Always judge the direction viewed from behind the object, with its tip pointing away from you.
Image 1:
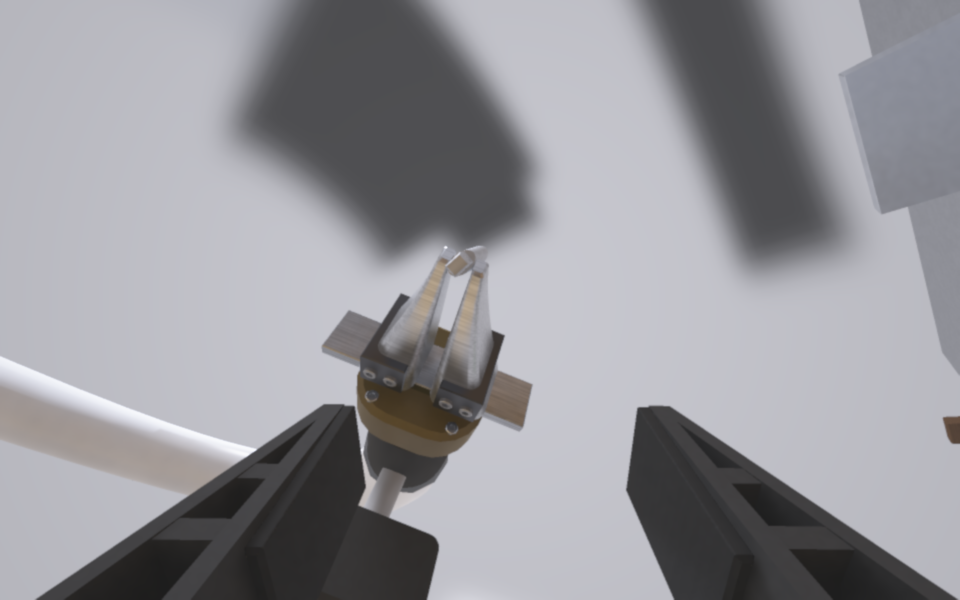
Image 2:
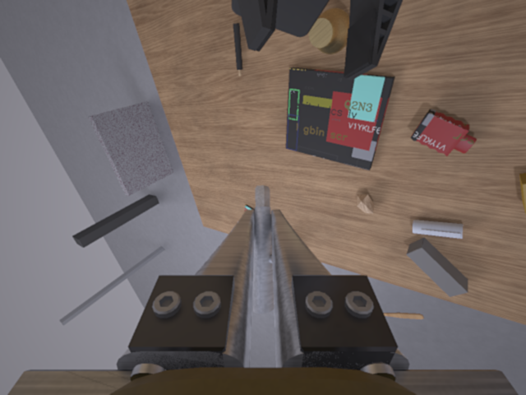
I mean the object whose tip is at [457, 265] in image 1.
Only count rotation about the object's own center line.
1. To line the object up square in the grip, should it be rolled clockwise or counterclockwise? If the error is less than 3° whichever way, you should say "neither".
clockwise
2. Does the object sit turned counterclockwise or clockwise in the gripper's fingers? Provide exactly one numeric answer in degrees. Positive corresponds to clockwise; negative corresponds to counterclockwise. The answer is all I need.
-27
